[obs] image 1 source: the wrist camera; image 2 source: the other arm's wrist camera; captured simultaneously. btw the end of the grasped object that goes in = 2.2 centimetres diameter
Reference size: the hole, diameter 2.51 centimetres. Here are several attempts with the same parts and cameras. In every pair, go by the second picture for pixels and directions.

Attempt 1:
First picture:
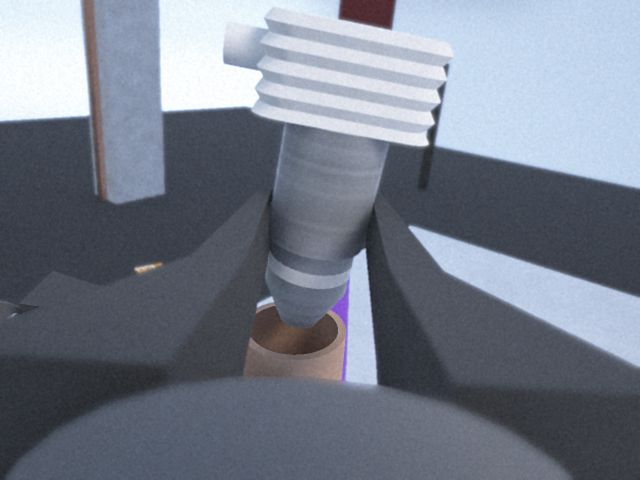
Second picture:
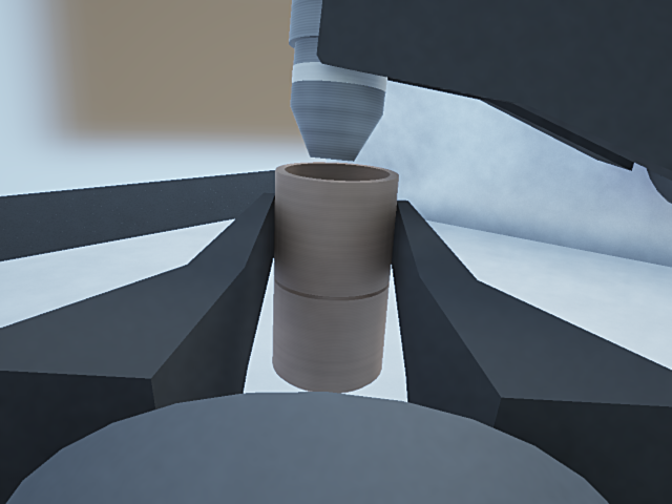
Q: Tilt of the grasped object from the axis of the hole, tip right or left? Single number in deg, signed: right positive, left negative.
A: -3
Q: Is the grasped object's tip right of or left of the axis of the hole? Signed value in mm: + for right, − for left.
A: -1.4
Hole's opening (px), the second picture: [337, 171]

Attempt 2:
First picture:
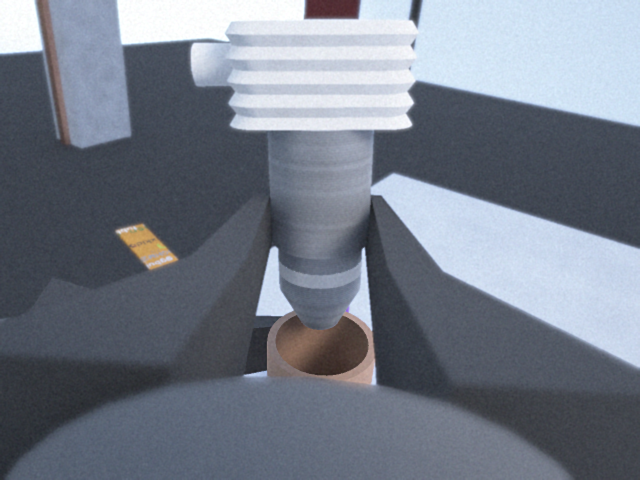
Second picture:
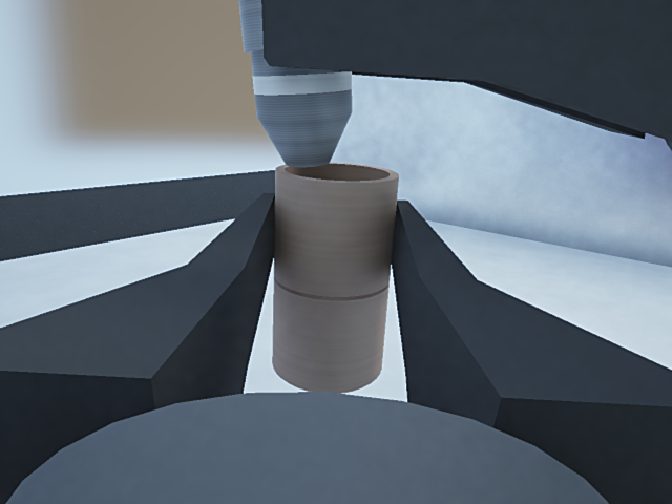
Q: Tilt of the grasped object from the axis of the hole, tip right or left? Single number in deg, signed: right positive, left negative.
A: +5
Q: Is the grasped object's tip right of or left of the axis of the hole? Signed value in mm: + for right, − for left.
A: -7.1
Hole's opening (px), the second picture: [337, 171]

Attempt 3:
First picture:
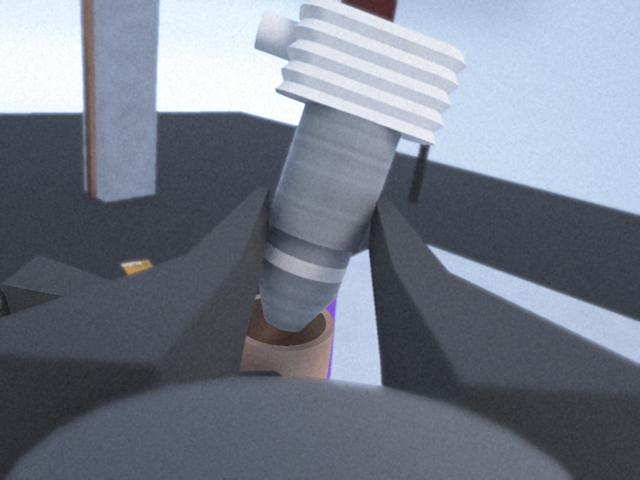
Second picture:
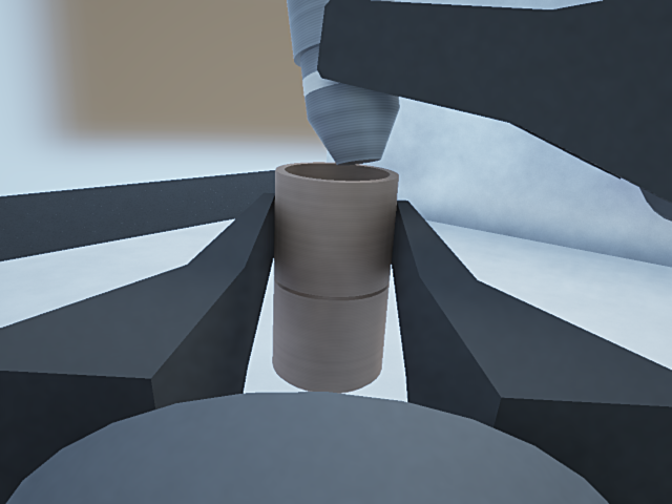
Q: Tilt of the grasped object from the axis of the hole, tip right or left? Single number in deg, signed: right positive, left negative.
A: +10
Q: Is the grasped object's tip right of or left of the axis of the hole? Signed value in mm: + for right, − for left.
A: +5.0
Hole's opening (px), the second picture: [337, 171]
